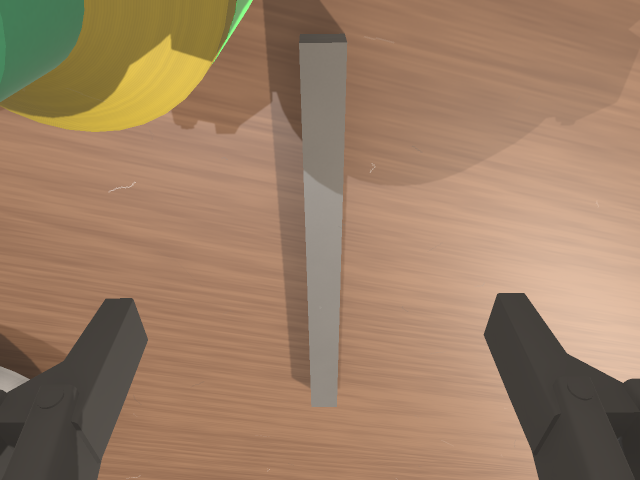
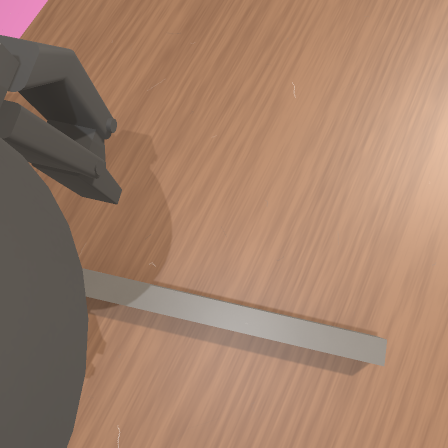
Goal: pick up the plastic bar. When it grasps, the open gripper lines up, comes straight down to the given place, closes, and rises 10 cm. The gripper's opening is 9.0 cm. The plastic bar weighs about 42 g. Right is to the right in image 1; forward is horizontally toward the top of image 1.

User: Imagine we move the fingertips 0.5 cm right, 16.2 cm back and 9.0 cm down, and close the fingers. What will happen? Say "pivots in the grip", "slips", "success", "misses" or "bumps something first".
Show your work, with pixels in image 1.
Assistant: Open fingertips: (253, 388) and (393, 386)
Their height above the table: 0.3 cm
Way in: clear.
The fingers overlap it by 1.0 cm from their tips.
Width at the pads: 1.5 cm
Once gripped, the pads press on it head-on.
Weight: about 42 g
Center of mass: (323, 271), 10.3 cm horizontally from the middle of where it's gripped
The pads can hold that.
Answer: success

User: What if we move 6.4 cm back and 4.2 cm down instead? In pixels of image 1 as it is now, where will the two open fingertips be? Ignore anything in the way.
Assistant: (209, 350) and (422, 346)

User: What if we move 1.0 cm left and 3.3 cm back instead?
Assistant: (135, 395) and (432, 390)

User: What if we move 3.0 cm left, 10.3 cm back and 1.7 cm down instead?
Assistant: (142, 457) and (352, 453)
